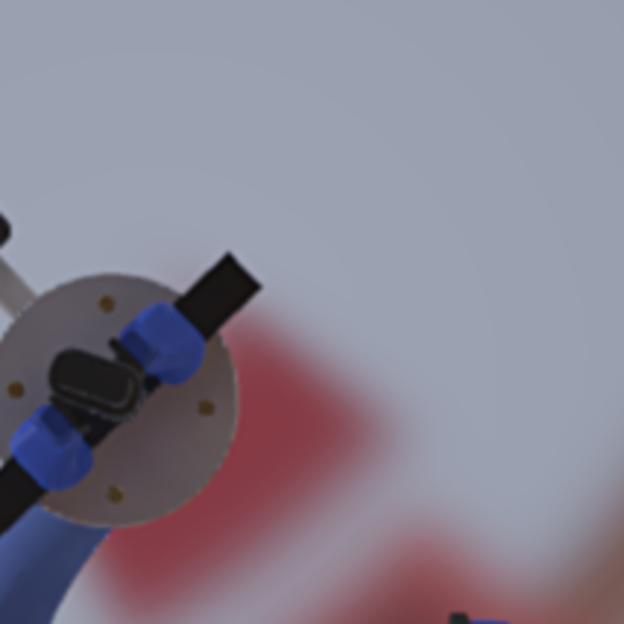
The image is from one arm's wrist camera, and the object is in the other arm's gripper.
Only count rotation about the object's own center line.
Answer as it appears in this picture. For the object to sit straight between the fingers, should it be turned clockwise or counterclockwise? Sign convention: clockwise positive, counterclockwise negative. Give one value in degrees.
27
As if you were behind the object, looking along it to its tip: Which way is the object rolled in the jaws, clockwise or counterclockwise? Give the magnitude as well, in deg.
Clockwise, 27°
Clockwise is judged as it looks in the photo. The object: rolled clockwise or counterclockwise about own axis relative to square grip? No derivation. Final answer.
Counterclockwise
